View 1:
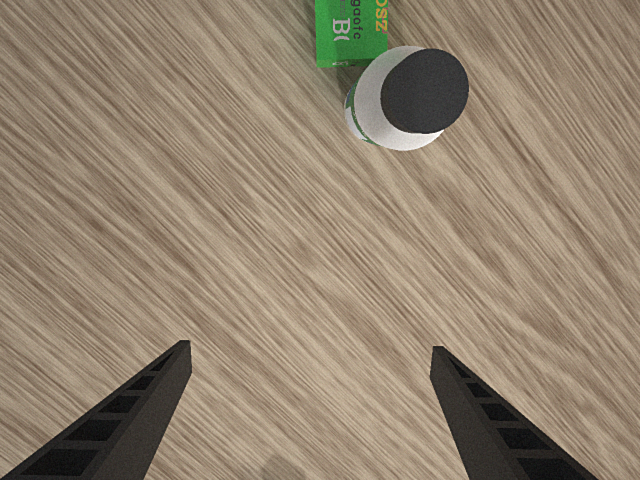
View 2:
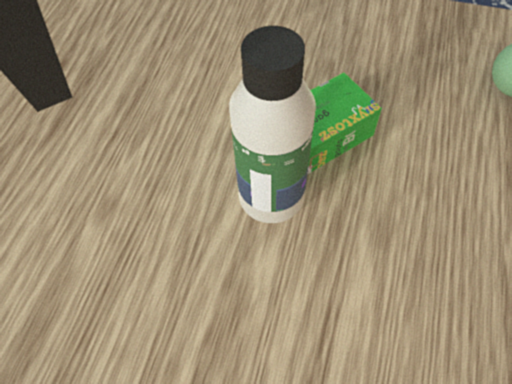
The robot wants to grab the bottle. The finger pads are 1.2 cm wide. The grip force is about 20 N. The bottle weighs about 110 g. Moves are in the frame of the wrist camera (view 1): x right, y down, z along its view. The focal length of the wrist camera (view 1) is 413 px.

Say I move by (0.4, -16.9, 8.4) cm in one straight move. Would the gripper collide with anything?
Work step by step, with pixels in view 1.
Path of the gripper's tip: (311, 359) to (322, 6)
Height above the table: 14.9 cm to 2.4 cm
After 8.8 cm, a finger hits the bottle at (413, 144).
Answer: Yes.
